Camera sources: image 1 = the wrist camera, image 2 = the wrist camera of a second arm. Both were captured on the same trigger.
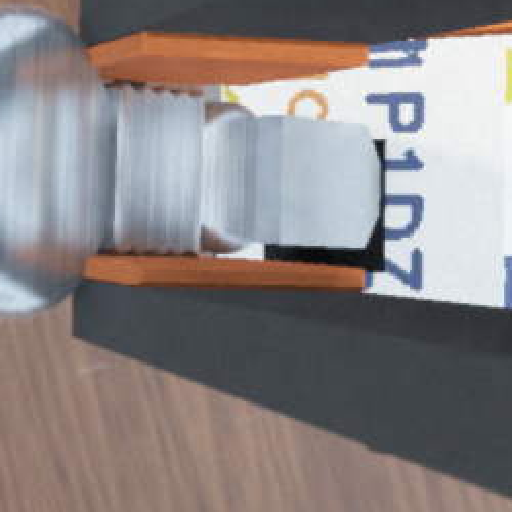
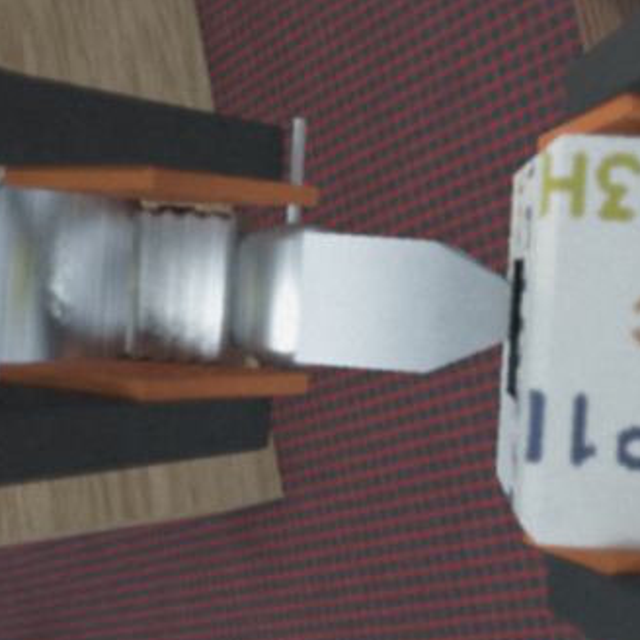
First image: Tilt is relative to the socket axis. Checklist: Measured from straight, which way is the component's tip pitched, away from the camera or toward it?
The tip is pitched 11° toward the camera.
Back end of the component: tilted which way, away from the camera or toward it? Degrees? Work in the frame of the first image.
Away from the camera, 11°
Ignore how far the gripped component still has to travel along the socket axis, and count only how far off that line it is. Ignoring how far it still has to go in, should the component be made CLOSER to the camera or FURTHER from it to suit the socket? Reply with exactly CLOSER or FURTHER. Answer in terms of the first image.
FURTHER
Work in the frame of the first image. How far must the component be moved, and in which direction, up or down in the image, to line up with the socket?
2 mm down
